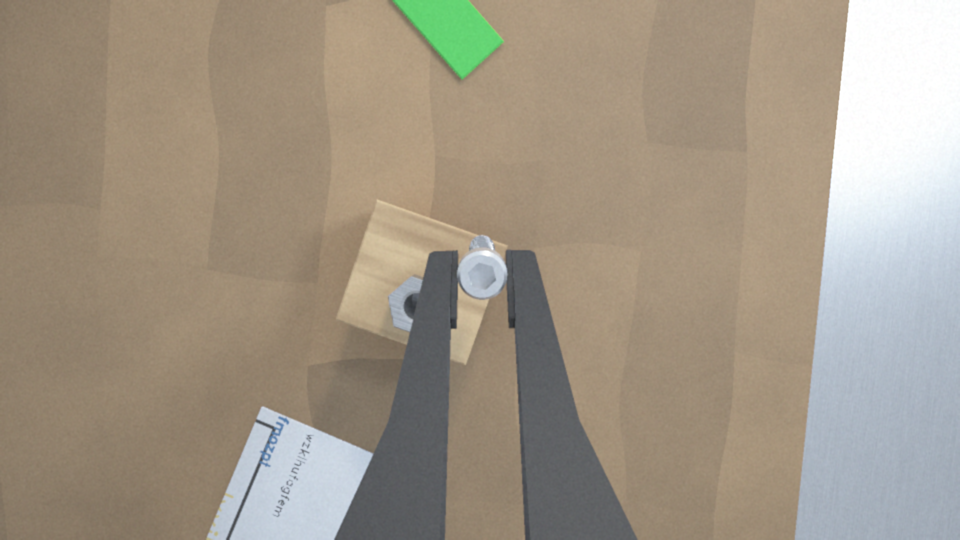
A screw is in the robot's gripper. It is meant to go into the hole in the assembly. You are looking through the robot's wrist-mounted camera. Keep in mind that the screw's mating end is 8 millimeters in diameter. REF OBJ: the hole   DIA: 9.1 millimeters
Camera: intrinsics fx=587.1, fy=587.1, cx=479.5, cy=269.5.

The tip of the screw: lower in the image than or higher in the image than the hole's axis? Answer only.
higher
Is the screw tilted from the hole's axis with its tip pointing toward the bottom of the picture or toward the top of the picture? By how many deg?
9° up
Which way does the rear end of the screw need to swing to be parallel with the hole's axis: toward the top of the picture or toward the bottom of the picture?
up
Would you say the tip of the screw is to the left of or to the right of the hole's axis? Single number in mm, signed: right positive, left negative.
21
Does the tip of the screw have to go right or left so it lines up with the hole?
left
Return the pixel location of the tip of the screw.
x=481, y=247
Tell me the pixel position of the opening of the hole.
x=416, y=306
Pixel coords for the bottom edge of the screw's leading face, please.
x=481, y=259
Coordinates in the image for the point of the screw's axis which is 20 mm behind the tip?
x=482, y=260
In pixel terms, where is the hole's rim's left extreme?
x=403, y=306
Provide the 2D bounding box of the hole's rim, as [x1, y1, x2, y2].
[403, 293, 430, 320]
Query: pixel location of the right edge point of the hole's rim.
x=430, y=306
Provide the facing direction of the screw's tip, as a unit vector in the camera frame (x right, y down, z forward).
[0.00, -0.21, 0.98]
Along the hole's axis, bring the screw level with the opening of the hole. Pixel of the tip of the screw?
x=481, y=247
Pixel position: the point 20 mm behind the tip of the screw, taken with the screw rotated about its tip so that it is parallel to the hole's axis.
x=481, y=248
